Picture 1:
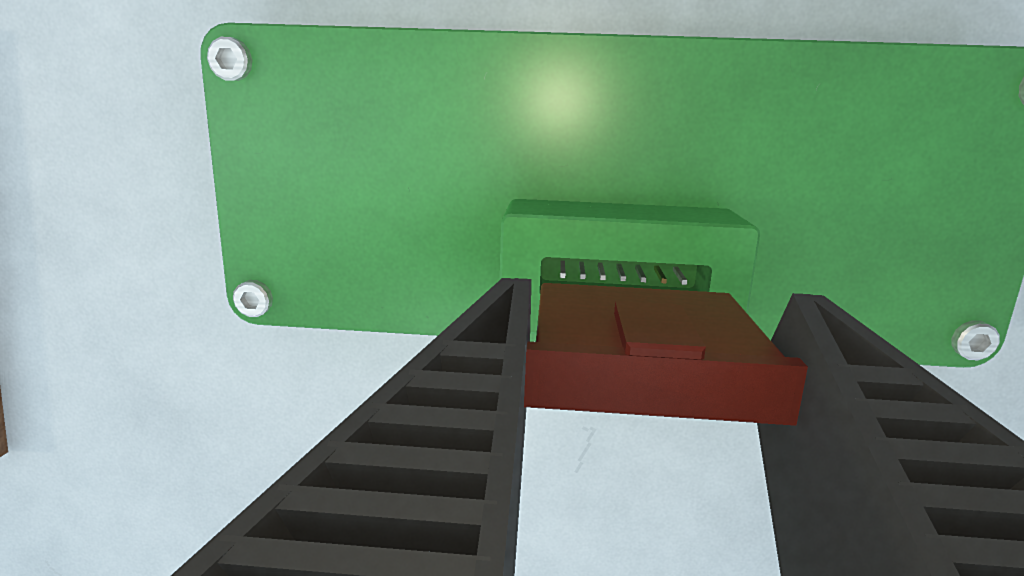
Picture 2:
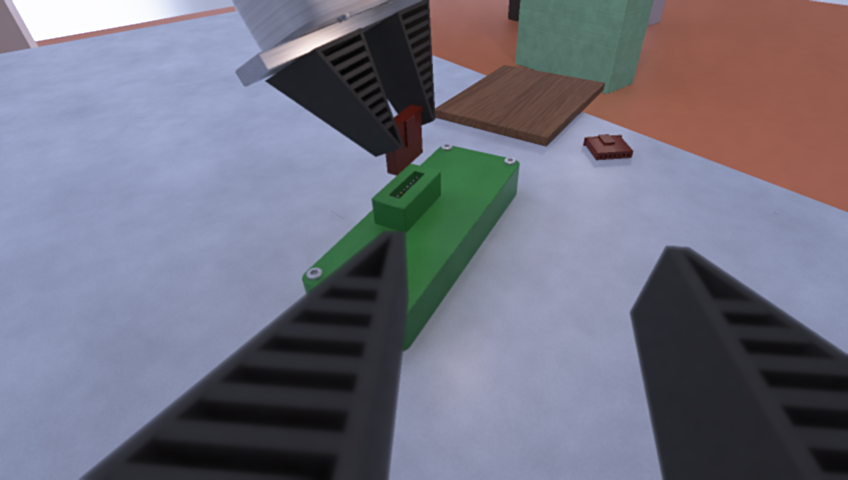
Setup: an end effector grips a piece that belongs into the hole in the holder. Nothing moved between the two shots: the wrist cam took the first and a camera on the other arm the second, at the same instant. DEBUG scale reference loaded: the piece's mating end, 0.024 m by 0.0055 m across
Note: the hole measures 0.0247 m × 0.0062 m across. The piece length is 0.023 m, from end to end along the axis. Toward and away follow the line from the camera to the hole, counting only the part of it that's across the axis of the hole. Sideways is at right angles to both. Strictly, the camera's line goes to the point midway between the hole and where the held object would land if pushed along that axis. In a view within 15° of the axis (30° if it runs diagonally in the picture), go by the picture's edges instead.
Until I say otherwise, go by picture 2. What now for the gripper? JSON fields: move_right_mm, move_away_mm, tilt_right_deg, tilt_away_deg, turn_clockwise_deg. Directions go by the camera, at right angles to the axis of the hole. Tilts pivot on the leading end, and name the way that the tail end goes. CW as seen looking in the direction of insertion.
{"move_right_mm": 0.0, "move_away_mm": 0.0, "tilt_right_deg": 0, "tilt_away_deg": 0, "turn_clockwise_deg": 0}
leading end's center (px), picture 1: [633, 307]
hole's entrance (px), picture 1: [624, 281]
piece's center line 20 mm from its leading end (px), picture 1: [656, 374]
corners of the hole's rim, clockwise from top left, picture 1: [541, 256], [712, 265], [707, 306], [539, 297]
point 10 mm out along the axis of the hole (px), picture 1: [632, 303]
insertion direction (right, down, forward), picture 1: [0.07, -0.30, 0.95]
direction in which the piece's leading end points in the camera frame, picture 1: [0.07, -0.30, 0.95]
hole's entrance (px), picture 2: [407, 184]
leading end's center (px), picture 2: [405, 162]
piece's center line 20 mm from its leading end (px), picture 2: [402, 122]
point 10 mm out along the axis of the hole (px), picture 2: [405, 165]
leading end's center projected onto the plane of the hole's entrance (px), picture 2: [407, 184]
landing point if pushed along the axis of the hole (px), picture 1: [624, 281]
